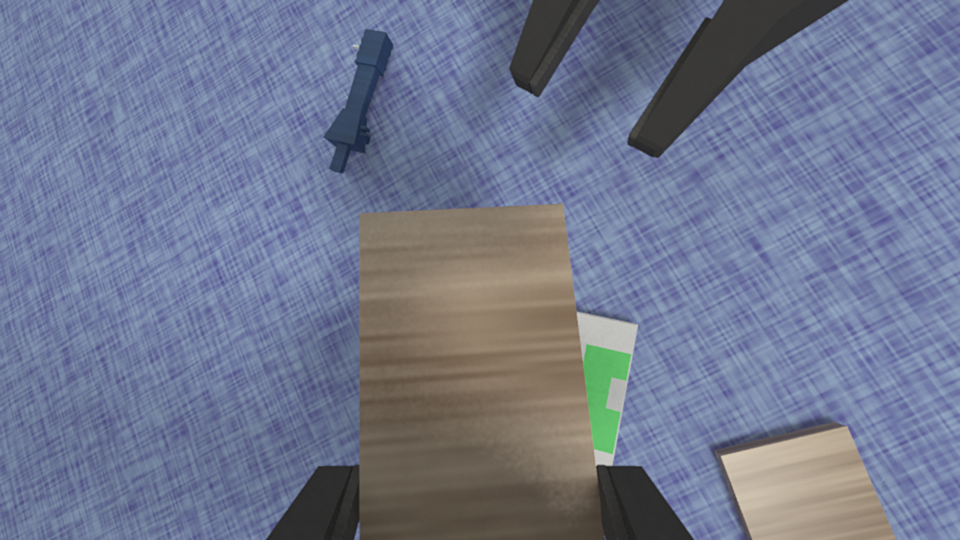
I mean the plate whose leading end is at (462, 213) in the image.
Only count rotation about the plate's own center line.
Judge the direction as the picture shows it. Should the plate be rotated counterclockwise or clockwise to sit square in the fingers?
counterclockwise

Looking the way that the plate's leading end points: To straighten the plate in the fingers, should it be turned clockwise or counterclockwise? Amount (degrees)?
counterclockwise, 3 degrees

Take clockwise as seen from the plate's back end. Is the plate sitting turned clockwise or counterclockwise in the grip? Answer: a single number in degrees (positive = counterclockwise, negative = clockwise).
-3

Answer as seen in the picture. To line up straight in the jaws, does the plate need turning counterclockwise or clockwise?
counterclockwise

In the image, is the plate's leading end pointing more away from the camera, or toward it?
away
